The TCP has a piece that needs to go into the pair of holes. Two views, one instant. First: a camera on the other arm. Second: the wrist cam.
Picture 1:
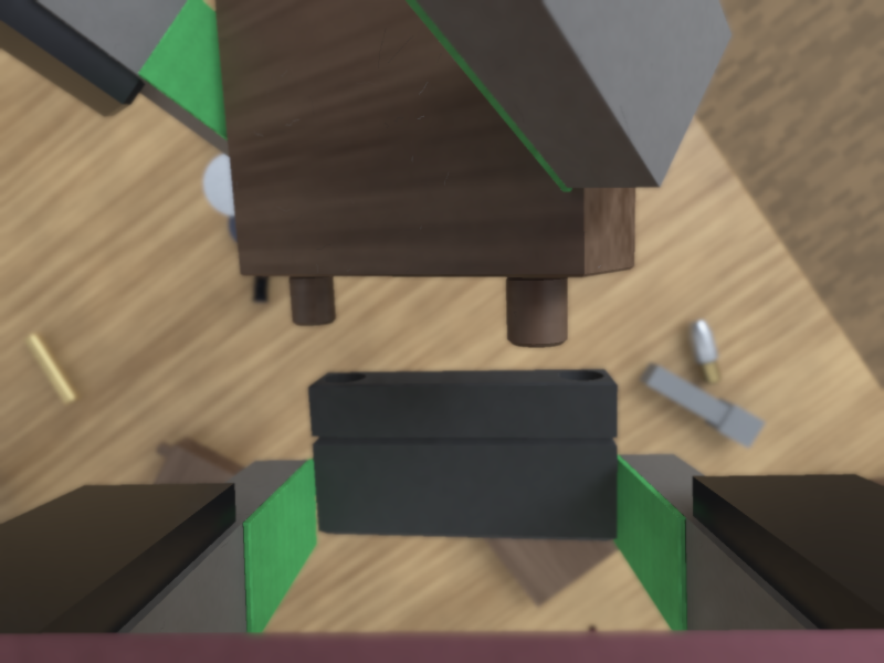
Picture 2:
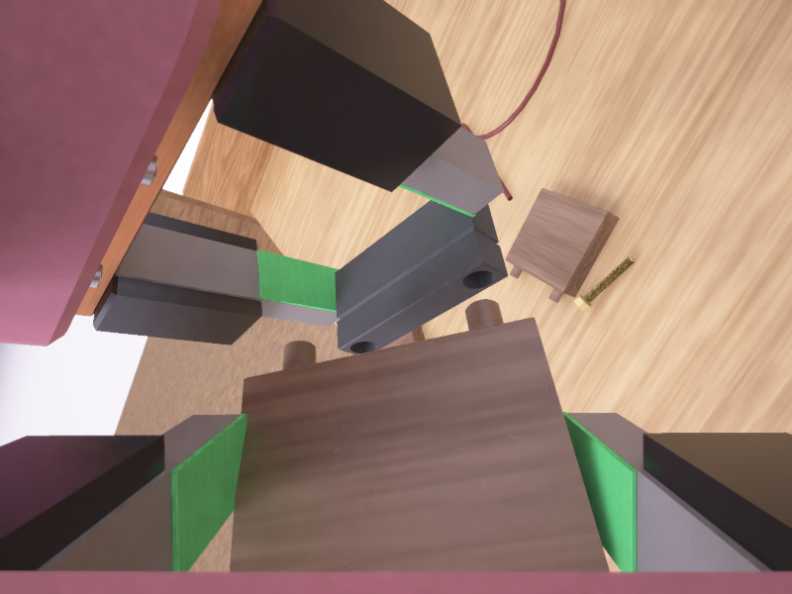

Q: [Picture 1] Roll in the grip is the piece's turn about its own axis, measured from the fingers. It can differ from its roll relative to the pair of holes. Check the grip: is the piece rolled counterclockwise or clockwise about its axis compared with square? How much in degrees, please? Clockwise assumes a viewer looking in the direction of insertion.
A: 14 deg counterclockwise

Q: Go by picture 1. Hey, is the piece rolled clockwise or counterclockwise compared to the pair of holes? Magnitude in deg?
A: 31 deg clockwise
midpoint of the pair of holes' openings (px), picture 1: (459, 376)
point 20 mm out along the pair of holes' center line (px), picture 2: (425, 388)
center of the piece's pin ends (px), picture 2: (387, 327)
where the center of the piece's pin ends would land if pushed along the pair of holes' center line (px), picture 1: (411, 404)
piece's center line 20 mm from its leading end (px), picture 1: (400, 191)
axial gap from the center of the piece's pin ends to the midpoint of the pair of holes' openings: 11 mm
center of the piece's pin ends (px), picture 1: (407, 331)

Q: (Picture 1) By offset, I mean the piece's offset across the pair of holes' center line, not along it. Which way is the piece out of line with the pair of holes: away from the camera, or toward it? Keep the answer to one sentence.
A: It is out of line toward the camera.
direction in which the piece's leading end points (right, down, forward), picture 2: [-0.10, -0.84, 0.54]
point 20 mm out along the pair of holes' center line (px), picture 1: (455, 263)
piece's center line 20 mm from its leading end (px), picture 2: (396, 414)
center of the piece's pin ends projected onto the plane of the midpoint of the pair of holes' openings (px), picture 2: (383, 286)
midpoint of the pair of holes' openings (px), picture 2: (415, 317)

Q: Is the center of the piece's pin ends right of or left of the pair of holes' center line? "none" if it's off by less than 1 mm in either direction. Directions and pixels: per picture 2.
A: left

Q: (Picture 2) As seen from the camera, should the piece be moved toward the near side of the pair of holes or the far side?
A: far

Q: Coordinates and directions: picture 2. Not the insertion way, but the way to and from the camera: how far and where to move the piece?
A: 16 mm farther from the camera
